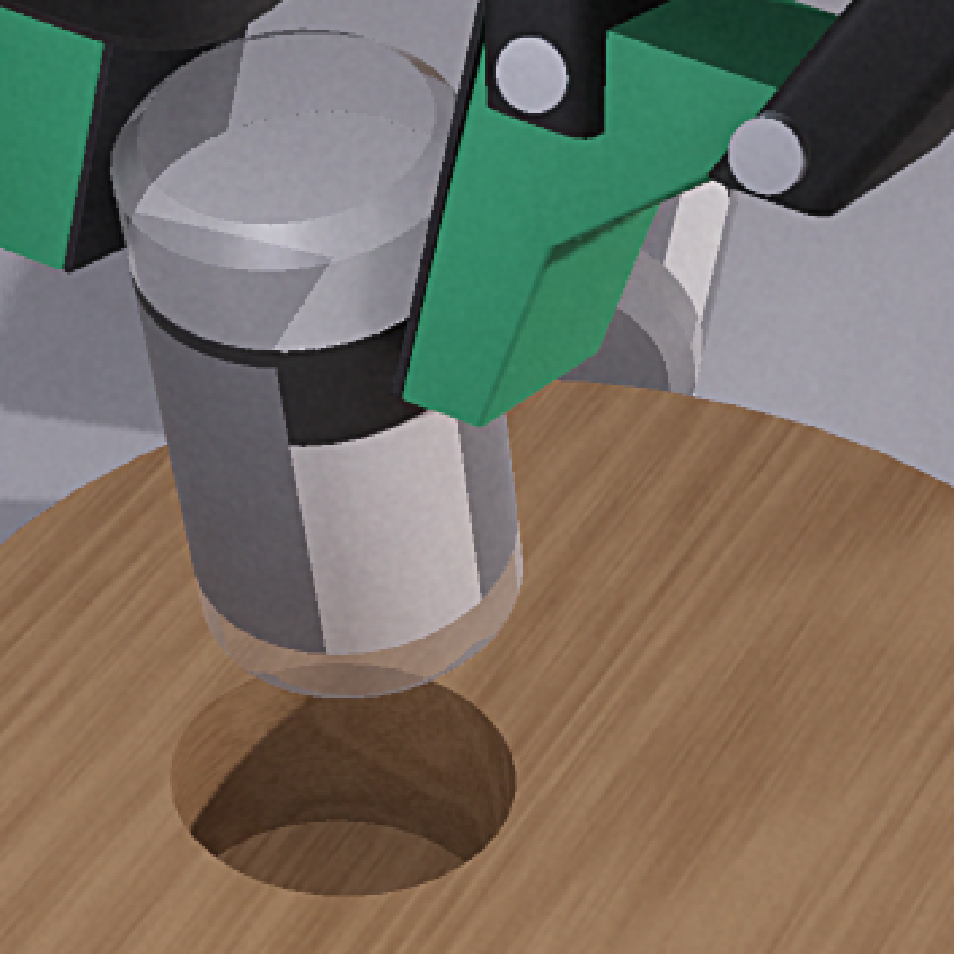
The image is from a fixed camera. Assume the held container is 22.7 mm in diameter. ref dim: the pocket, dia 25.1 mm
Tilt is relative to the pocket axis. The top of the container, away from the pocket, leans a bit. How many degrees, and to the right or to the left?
8° to the left

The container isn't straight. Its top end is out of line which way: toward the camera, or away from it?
toward

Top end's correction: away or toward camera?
away

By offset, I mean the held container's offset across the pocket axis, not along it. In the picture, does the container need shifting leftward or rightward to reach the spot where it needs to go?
It needs shifting leftward.

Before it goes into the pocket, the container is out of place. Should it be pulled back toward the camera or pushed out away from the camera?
Pulled back

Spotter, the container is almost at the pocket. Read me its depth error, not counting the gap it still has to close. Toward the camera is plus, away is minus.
-1.8 mm

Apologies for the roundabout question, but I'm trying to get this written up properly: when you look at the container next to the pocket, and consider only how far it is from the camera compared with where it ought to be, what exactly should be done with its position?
Move it closer to the camera
